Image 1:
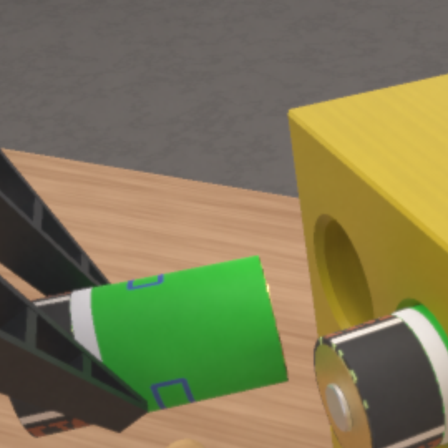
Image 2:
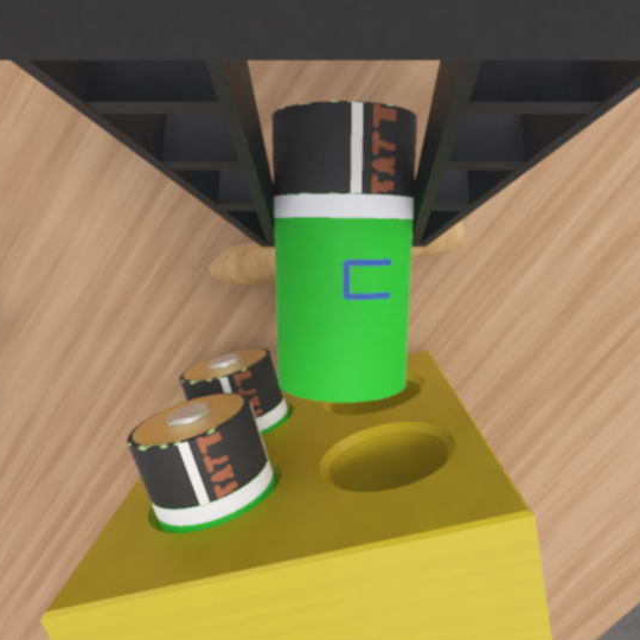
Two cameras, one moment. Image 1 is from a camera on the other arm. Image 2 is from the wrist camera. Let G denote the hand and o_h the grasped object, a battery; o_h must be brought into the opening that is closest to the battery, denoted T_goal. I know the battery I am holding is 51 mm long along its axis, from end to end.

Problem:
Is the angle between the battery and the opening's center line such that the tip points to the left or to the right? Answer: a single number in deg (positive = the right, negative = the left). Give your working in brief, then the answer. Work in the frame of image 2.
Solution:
Tip at x=342, y=383
50 mm back along its center line: x=344, y=116
If it were straight, that would be at x=275, y=122
The difference has a component of 68.5 px to the right
At about 5.64 px/mm, that's 68.5 / 5.64 = 12.1 mm
Its tail end leans asin(12.1 / 50) = 14° that way, so its tip points to the left
Answer: -14
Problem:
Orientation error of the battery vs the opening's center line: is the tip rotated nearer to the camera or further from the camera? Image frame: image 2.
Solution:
Nearer
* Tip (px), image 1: x=274, y=318
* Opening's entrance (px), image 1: x=343, y=283
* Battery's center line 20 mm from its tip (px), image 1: x=175, y=339
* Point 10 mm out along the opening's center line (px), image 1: x=299, y=296
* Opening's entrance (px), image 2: x=386, y=453
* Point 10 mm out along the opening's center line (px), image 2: x=376, y=411
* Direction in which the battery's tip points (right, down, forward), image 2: [-0.01, 0.96, 0.28]
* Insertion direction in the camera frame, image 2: [0.23, 0.92, 0.32]
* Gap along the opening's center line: 17.8 mm
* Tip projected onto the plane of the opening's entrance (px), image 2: x=361, y=459
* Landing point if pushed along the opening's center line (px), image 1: x=354, y=293
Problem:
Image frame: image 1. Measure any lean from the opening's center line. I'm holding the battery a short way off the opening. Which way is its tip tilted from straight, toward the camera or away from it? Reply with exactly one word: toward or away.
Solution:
toward
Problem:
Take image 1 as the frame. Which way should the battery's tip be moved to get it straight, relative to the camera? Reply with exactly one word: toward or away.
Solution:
away
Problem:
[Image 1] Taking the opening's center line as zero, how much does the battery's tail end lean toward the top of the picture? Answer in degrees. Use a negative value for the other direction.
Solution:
5
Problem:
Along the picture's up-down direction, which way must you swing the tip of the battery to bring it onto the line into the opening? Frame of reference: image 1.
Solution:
Upward
